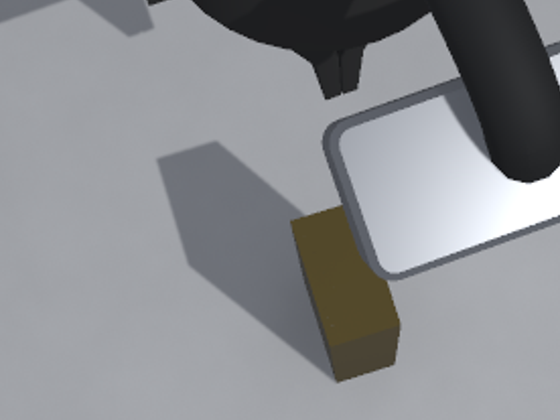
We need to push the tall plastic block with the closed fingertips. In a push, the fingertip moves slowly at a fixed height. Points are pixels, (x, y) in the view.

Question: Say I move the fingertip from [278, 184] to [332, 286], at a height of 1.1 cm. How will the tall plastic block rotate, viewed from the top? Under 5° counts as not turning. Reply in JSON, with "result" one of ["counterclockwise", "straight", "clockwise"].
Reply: {"result": "straight"}

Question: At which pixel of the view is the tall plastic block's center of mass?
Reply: [347, 299]

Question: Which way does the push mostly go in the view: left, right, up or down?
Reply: down
